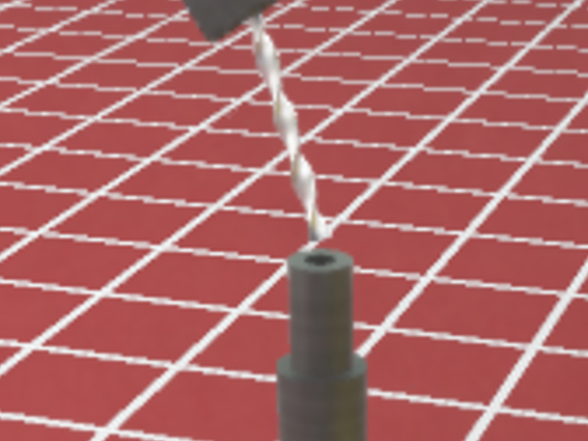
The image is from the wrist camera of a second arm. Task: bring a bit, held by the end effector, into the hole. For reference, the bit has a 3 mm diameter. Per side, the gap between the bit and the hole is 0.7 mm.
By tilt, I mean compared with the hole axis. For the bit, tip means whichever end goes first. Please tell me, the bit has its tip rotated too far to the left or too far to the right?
Too far to the right.
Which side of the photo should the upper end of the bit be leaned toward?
The right.
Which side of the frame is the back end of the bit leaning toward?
Left
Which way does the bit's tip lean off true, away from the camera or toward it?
Toward
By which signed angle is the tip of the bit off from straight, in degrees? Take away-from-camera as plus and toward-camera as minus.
-5°
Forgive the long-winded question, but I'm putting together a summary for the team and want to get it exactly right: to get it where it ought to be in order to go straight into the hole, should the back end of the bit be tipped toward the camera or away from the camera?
Toward
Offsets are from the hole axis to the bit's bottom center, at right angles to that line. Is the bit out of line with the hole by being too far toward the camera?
No
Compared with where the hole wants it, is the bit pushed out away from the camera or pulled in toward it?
Pushed out
